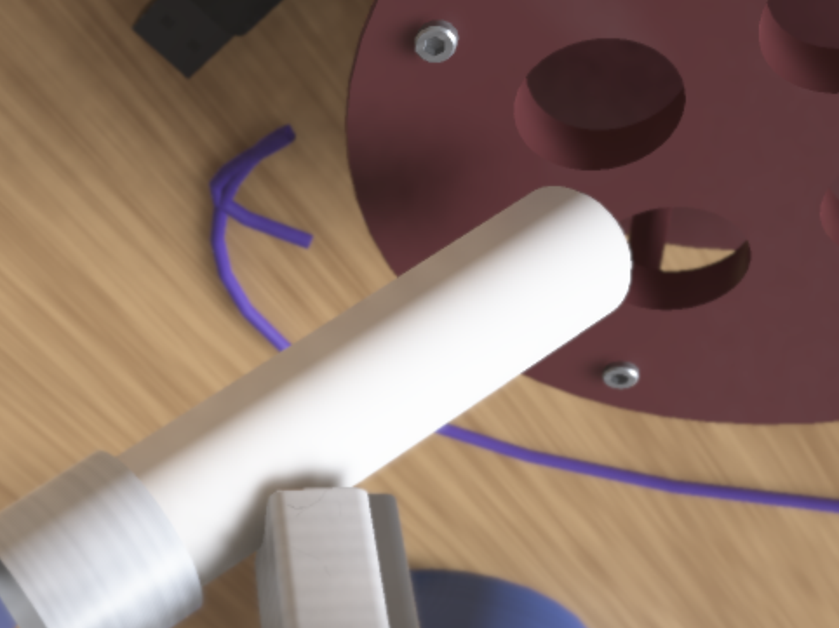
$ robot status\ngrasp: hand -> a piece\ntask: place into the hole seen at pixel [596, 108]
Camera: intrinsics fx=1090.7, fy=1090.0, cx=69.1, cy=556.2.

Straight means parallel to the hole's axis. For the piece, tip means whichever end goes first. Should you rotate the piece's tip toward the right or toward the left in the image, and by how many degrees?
Toward the left, 35°

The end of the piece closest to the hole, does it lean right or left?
It leans right.

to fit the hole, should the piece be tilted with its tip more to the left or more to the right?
left

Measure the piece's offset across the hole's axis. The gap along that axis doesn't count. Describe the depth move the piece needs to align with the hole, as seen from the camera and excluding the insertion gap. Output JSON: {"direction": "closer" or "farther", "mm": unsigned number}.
{"direction": "closer", "mm": 11}

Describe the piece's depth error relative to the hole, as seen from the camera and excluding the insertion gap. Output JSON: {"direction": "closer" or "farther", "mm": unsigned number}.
{"direction": "farther", "mm": 11}
